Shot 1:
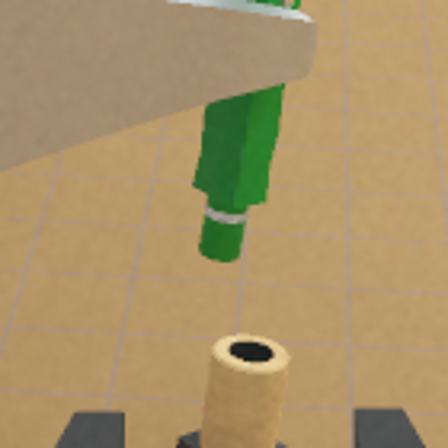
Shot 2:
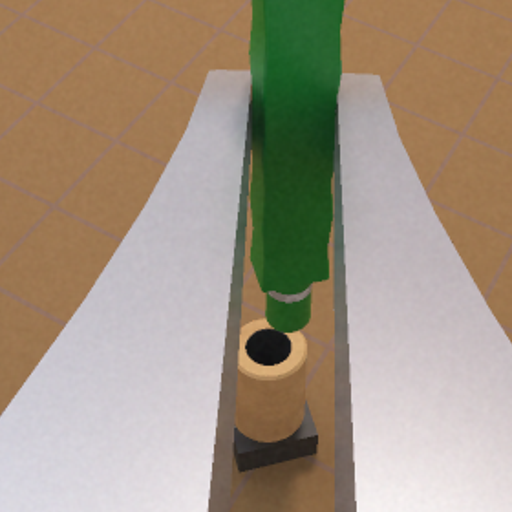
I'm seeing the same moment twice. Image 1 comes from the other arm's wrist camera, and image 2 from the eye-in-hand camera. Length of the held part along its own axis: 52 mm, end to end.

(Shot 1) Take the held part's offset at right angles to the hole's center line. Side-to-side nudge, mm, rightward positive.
6.1 mm
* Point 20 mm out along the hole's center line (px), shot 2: [269, 244]
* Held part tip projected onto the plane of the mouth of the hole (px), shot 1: [203, 366]
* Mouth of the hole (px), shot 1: [251, 351]
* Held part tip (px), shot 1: [219, 253]
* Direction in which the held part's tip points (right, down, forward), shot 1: [-0.17, 0.92, 0.35]
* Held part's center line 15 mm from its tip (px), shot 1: [237, 144]
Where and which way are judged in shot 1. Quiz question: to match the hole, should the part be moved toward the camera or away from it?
Away from it
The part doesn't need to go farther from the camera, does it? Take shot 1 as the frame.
Yes, it does.
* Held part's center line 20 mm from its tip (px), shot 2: [291, 192]
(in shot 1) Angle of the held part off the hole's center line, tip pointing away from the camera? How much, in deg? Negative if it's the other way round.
-1
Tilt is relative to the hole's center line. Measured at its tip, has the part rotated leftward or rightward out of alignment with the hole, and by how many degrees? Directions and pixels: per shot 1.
Leftward, 2°
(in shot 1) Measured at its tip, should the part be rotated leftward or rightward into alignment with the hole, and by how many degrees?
Rightward, 2°
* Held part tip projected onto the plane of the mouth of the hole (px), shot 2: [285, 398]
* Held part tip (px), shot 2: [288, 316]
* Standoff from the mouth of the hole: 16.5 mm
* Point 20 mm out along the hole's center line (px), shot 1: [271, 216]
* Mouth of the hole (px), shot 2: [268, 346]
